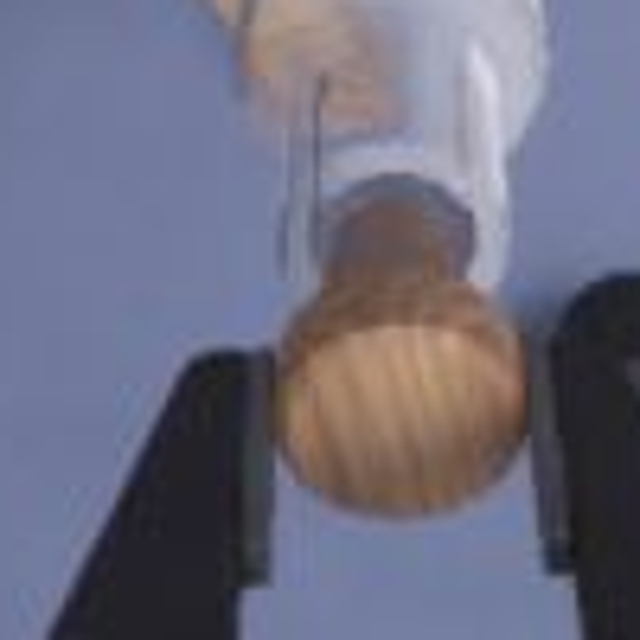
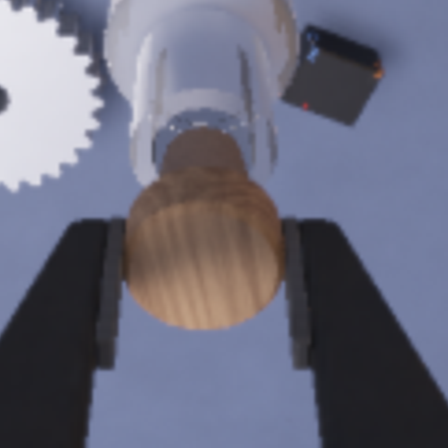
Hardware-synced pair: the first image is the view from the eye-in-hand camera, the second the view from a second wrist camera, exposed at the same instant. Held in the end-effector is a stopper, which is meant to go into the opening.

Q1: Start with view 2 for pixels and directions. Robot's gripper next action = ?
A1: It's lined up and straight, so push it straight in.

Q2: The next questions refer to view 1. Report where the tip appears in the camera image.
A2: (393,249)

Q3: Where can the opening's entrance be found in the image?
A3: (393,243)

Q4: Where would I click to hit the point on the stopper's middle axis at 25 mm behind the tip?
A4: (400,428)

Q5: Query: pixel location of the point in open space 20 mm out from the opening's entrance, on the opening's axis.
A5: (397,379)

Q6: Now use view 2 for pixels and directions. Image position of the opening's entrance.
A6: (203,153)

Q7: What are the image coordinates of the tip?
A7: (203,160)

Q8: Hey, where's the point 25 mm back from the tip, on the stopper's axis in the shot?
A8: (203,268)

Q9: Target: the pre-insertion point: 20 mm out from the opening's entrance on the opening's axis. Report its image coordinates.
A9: (204,237)

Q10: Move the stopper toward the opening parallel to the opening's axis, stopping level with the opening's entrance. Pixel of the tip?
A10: (203,155)

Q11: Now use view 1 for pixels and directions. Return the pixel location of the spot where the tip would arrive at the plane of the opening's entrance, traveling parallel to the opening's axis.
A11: (393,240)
